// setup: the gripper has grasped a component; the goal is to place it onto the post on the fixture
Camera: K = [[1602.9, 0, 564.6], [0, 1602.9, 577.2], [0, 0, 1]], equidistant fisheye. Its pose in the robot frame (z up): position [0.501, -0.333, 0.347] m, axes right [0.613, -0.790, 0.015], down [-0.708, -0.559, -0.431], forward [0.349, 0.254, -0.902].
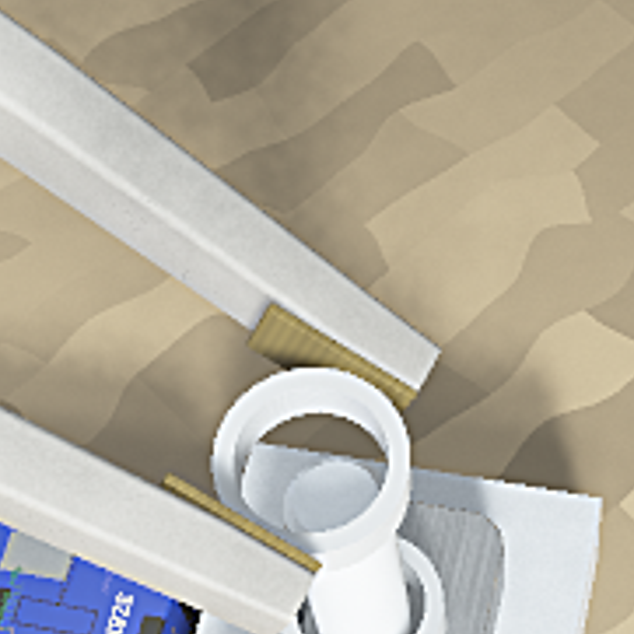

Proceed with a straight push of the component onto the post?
Not yet. Tilt the component's upper end 10° to the far side, pivoting on its bottom. Move the component 3 mm right. Then guide it straight on.
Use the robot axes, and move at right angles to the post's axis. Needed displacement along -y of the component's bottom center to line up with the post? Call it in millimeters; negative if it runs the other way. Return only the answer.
3
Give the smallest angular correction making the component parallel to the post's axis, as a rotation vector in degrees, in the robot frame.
[-8, 5, 0]
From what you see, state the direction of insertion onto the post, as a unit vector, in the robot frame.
[0.00, 0.00, -1.00]
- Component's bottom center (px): (315, 482)
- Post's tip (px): (335, 498)
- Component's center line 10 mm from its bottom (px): (311, 461)
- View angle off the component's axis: 20°
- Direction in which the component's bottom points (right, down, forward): [-0.07, 0.28, 0.96]
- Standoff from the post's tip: 4 mm
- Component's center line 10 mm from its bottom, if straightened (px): (308, 453)
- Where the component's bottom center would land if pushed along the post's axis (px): (318, 493)
